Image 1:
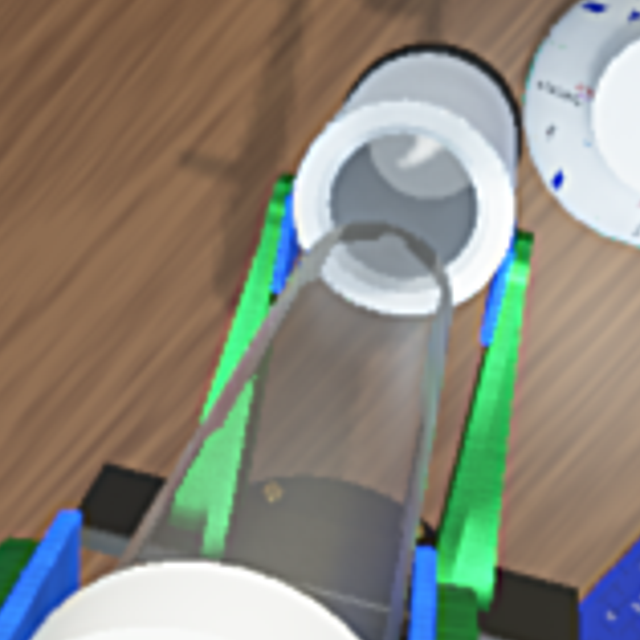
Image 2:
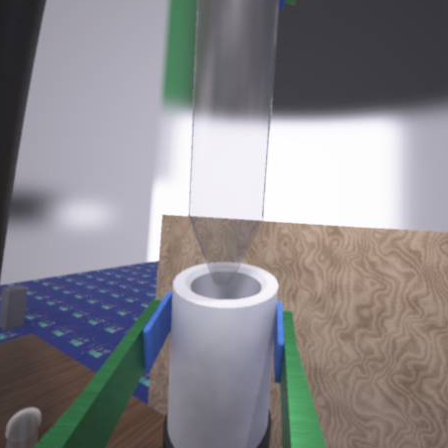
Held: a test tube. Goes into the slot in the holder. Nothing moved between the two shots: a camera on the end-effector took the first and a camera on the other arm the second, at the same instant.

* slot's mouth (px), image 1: (402, 210)
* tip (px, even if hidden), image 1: (389, 252)
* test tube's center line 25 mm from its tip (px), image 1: (370, 304)
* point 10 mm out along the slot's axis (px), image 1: (395, 227)
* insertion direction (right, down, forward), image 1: [0.12, -0.17, 0.98]
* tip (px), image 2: (222, 281)
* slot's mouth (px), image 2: (226, 280)
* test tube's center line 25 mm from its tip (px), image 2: (226, 212)
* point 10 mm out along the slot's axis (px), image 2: (228, 254)
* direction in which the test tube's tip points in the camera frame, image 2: [-0.07, 0.99, 0.09]
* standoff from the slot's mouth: 3 mm
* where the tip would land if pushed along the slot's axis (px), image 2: (222, 288)
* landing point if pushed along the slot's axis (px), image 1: (391, 247)

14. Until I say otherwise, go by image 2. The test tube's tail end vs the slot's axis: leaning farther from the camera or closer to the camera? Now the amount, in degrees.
0 degrees

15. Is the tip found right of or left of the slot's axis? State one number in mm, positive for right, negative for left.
-1

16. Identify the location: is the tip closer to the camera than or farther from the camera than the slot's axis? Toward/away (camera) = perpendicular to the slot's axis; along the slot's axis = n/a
closer

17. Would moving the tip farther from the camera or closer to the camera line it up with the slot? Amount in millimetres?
7 mm farther
